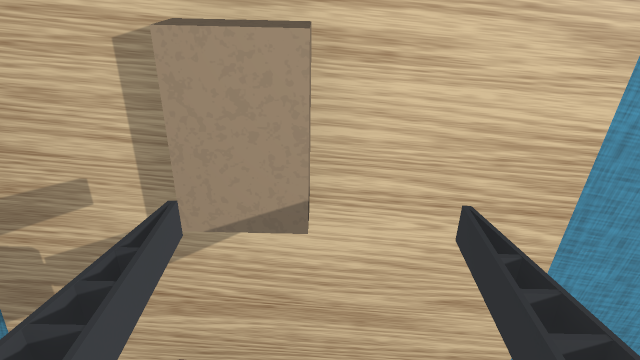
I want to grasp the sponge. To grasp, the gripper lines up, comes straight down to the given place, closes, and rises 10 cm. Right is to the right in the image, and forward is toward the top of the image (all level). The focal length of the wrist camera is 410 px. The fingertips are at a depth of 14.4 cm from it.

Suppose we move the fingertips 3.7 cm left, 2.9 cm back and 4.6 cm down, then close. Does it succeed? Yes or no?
Yes

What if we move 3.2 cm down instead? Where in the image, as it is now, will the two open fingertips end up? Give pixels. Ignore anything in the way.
[203, 178] and [436, 182]

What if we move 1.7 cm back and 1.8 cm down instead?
[199, 230] and [439, 234]

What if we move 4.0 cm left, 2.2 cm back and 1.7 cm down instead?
[104, 241] and [341, 245]

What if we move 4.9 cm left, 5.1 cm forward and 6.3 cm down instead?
[93, 41] and [319, 45]

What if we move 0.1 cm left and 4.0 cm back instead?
[194, 304] and [442, 309]

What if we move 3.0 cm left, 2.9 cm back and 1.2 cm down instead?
[127, 263] and [365, 267]
